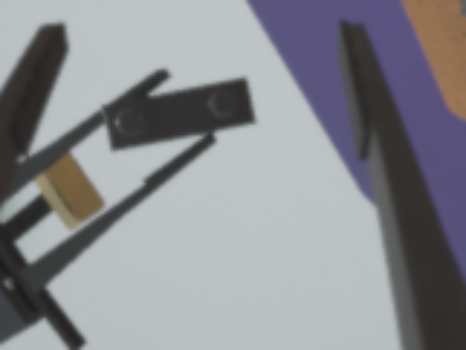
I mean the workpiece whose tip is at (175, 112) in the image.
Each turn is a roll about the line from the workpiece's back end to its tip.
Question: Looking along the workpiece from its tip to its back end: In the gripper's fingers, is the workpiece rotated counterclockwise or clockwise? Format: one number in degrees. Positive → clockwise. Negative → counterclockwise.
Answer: +24
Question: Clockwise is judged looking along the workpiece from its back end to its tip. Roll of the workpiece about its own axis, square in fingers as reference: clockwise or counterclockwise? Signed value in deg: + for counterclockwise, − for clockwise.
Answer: +24
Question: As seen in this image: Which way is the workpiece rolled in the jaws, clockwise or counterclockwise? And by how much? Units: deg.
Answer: Clockwise, 24 degrees
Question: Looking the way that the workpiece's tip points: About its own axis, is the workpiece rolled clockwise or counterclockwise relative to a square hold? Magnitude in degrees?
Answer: Counterclockwise, 24 degrees
